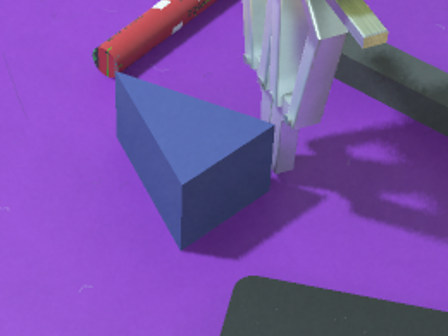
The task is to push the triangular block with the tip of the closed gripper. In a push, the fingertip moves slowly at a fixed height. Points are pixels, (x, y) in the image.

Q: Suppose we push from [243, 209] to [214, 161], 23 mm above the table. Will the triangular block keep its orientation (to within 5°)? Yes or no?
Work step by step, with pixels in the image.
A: In the image, it goes mostly up.
The center of mass is at [189, 159]. Projected to the push's height, it's at [189, 153].
The push's line passes right of the center of mass.
Pushing up, right of the center of mass, turns it counterclockwise.
Answer: No
